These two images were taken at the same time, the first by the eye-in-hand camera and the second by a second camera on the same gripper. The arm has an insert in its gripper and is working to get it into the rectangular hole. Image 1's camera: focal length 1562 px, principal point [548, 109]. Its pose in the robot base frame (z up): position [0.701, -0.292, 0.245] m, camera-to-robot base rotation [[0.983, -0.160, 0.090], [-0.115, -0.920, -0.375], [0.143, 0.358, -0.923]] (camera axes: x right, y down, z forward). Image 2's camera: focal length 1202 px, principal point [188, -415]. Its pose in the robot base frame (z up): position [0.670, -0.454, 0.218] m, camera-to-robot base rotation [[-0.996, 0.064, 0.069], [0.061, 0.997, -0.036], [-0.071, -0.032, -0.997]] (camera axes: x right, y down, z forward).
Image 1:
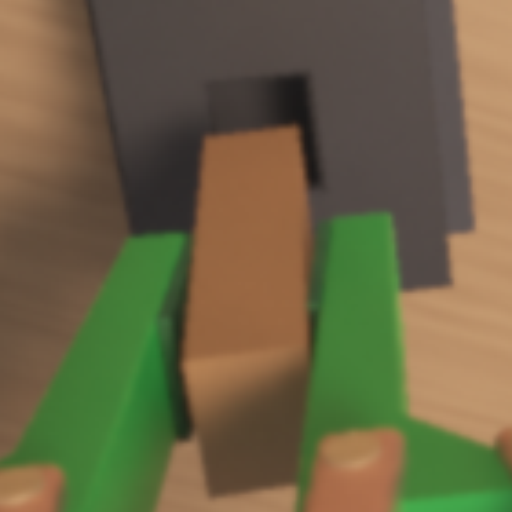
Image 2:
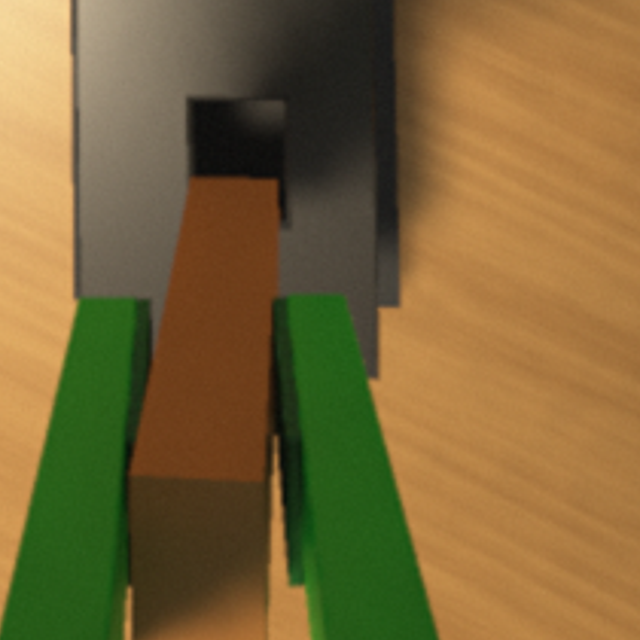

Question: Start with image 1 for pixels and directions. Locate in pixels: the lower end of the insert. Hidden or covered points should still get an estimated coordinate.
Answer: [259, 187]
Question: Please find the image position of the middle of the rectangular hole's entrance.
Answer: [264, 140]
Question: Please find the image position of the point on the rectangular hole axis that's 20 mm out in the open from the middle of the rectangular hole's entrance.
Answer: [260, 198]
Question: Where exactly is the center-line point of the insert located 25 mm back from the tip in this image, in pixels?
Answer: [258, 274]
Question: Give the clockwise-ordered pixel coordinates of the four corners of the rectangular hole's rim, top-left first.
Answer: [206, 87], [305, 76], [321, 190], [224, 202]
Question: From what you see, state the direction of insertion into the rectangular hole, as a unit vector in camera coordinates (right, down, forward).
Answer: [-0.14, -0.36, 0.92]
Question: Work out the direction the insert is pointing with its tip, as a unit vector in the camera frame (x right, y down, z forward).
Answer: [-0.17, -0.36, 0.92]
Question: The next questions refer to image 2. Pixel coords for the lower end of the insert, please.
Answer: [234, 237]
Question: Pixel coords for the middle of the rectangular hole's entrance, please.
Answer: [238, 162]
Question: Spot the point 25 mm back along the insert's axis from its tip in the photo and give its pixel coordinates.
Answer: [222, 350]
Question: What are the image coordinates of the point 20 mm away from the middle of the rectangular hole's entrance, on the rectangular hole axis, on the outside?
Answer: [234, 230]
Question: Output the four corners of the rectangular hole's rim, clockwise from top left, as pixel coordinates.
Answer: [191, 102], [284, 103], [286, 224], [193, 222]
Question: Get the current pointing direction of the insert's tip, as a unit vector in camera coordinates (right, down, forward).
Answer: [0.09, 0.03, 0.99]
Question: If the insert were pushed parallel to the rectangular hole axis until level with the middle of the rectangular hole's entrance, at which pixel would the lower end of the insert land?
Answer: [239, 171]
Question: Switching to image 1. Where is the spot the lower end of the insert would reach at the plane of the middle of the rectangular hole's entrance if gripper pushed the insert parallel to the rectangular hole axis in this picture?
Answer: [263, 131]
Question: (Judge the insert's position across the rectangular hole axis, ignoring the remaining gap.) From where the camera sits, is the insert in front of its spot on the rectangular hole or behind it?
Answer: in front
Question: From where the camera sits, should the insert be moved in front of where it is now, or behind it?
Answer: behind
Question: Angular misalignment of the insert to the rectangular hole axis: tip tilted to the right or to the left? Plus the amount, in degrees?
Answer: 1° left
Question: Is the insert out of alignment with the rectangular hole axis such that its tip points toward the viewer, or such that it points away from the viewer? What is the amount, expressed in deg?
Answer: 0°
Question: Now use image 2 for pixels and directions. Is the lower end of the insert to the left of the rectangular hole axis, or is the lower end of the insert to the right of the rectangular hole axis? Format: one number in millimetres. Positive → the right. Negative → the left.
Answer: +0.1
